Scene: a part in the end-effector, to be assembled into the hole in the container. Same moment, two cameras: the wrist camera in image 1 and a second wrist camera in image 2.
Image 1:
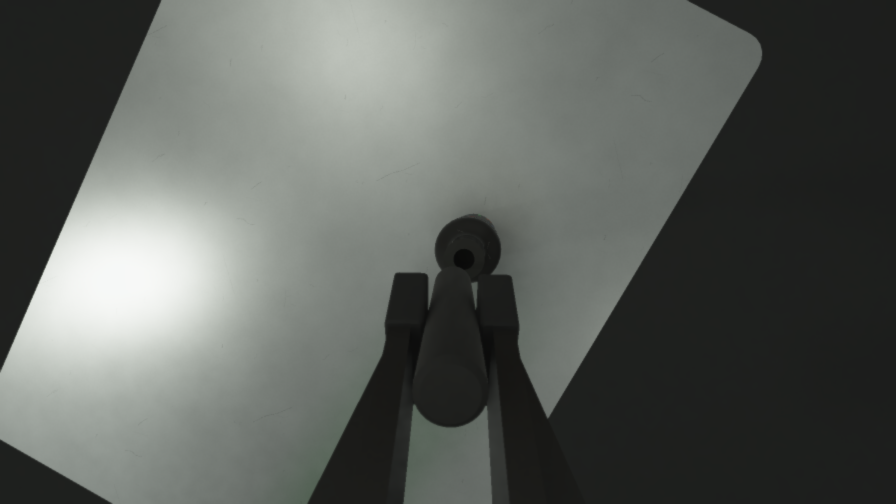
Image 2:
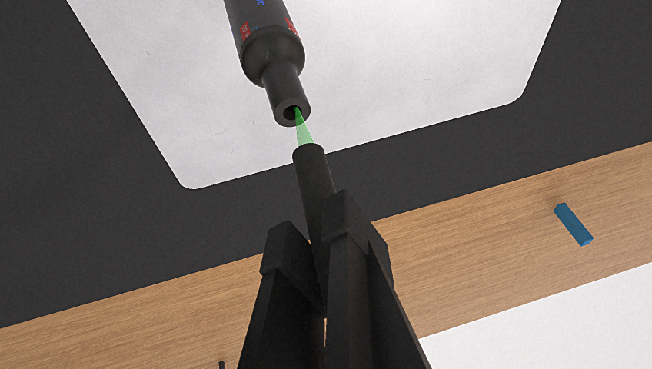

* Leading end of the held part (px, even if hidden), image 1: (453, 270)
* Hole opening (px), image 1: (463, 259)
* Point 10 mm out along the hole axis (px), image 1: (462, 262)
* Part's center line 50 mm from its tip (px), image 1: (452, 309)
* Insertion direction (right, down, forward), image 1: [0.08, -0.09, 0.99]
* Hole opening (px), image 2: (292, 112)
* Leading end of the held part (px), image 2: (296, 108)
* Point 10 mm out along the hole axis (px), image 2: (299, 131)
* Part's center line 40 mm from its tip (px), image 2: (319, 199)
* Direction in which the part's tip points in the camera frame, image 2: [-0.21, -0.77, 0.60]
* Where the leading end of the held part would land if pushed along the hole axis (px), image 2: (294, 102)
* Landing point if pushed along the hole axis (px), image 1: (453, 269)
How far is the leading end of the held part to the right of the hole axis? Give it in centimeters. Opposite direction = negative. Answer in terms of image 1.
-0.3
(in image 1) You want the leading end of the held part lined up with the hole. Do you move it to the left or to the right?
Right
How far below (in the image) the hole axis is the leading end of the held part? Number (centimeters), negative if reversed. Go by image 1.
0.3
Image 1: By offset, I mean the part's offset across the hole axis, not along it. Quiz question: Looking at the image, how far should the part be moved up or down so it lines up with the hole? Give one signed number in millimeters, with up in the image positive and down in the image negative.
+3 mm
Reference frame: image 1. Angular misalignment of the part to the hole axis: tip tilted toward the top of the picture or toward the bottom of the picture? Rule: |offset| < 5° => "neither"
neither
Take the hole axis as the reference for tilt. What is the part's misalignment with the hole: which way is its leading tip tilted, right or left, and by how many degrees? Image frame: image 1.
Left, 4 degrees
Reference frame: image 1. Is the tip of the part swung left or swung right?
It's swung left.
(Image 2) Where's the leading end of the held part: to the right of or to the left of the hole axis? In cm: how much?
Right, 0.2 cm
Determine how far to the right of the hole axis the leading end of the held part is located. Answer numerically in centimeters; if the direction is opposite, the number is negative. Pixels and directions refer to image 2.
0.2
